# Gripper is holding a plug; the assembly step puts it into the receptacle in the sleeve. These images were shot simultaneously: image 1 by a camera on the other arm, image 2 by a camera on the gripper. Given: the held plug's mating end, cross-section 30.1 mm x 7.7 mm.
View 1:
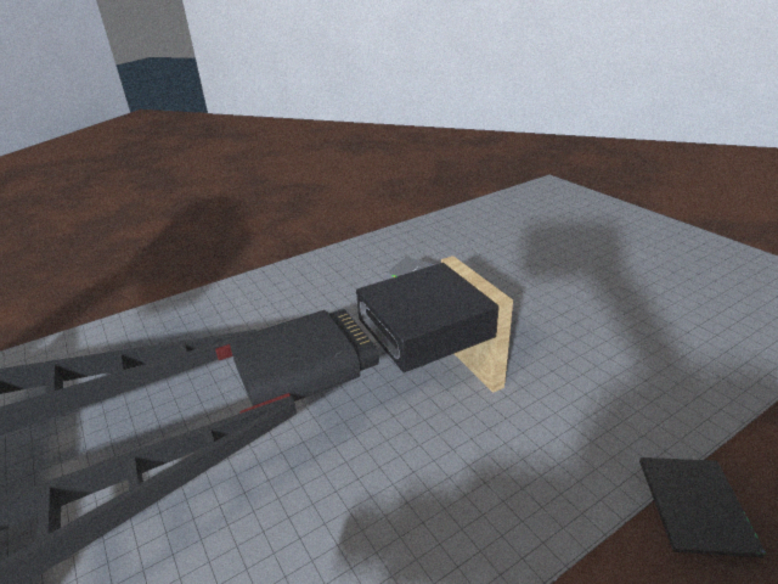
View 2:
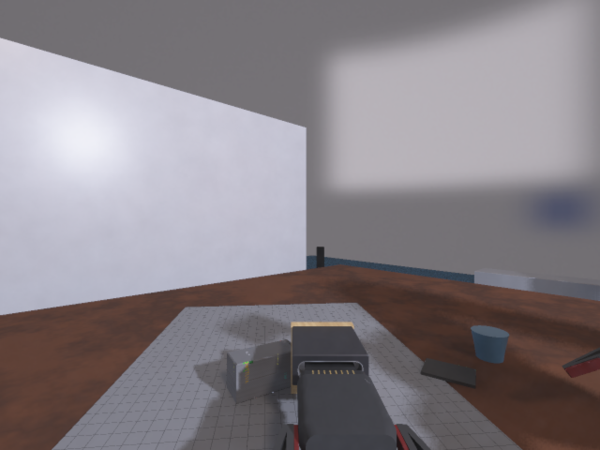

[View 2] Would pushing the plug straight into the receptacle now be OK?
Yes. It's lined up and straight, so push it straight in.
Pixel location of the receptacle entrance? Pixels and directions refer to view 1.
(378, 328)
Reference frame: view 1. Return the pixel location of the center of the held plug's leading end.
(360, 335)
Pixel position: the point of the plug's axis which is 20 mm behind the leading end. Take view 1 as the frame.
(306, 353)
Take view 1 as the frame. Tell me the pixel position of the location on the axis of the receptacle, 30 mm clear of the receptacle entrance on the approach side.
(299, 356)
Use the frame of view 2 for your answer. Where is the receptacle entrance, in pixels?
(330, 370)
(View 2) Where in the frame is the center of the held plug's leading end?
(332, 378)
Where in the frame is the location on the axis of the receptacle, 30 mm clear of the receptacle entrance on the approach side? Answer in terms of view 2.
(340, 410)
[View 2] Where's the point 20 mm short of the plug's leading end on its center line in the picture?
(339, 406)
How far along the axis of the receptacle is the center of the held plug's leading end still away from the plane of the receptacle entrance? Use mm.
7.1 mm
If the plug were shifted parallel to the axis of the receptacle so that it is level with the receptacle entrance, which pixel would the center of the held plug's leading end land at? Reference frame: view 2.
(330, 370)
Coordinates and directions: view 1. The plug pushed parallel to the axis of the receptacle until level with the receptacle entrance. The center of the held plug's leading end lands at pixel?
(378, 328)
